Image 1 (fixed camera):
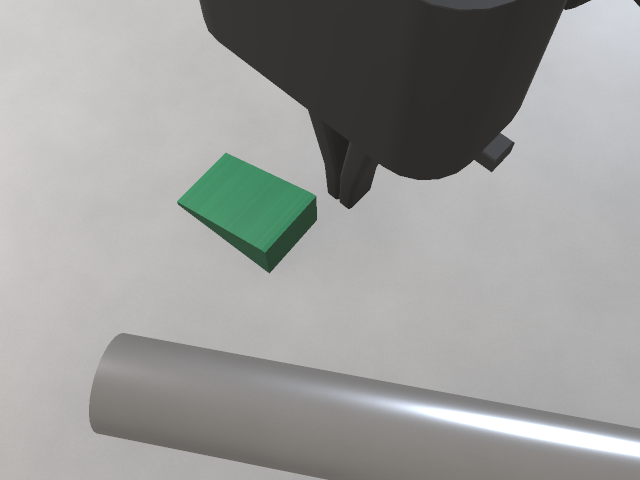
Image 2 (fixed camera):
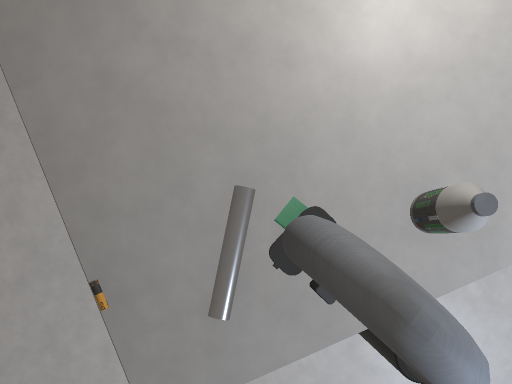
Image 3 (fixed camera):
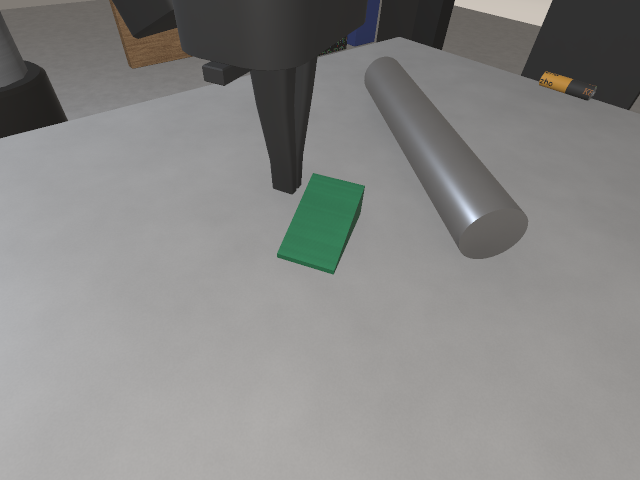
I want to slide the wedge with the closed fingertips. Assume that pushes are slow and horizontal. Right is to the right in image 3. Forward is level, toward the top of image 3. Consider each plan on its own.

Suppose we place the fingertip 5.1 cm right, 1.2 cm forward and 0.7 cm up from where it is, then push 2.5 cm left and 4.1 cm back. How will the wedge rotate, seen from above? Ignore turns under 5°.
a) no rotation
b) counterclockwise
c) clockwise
a

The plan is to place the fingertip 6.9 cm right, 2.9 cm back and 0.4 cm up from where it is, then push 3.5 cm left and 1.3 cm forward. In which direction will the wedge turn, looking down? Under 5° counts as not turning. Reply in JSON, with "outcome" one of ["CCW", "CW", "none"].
{"outcome": "CCW"}

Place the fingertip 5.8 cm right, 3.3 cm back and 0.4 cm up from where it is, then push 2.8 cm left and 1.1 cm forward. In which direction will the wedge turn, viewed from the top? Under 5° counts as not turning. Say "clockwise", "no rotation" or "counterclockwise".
counterclockwise

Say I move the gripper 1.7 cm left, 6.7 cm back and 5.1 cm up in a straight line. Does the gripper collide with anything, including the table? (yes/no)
no
